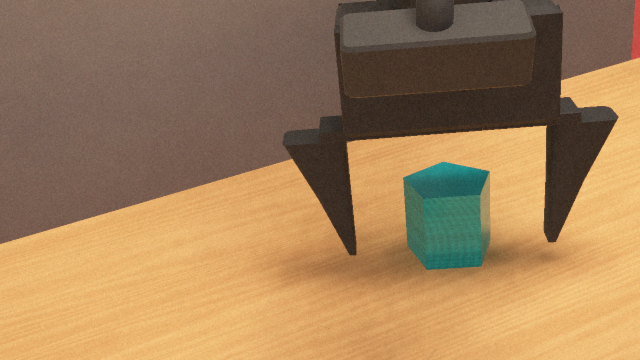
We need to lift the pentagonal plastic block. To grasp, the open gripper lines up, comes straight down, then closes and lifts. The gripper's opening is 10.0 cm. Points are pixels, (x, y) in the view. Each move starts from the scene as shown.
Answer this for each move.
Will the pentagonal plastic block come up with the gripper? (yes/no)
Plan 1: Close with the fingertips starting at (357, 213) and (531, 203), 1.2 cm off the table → no
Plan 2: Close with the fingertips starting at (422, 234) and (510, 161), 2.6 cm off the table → yes
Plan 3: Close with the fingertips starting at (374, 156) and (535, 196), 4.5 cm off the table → no
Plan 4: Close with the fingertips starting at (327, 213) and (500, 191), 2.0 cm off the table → no
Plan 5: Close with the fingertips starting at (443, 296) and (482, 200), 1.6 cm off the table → yes
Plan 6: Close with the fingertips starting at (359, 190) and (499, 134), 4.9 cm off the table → no
